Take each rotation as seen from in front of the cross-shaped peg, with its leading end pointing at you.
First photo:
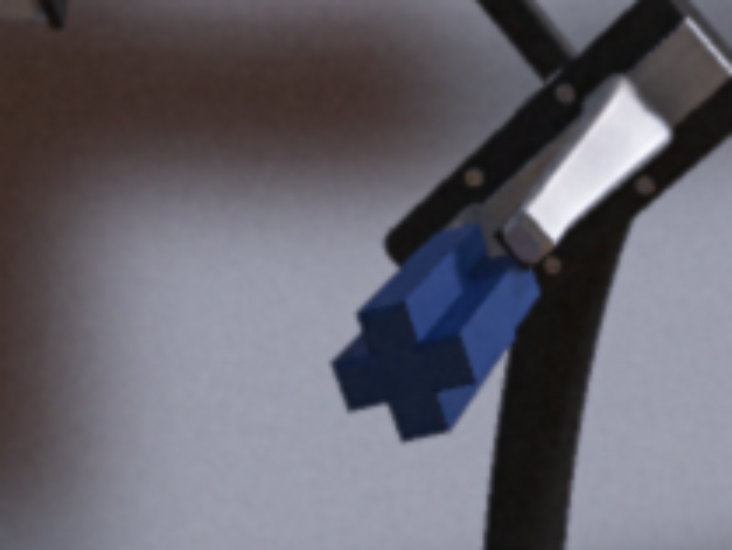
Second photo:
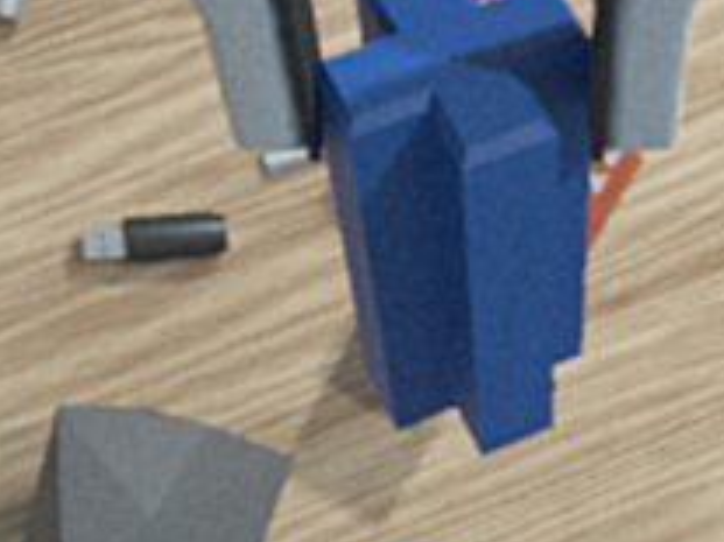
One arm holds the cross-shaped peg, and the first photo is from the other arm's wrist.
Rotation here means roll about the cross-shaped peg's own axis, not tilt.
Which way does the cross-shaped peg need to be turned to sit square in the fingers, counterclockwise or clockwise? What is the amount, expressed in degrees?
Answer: counterclockwise, 26°
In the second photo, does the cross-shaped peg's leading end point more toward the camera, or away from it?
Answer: away
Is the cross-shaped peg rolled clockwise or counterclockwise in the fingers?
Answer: clockwise
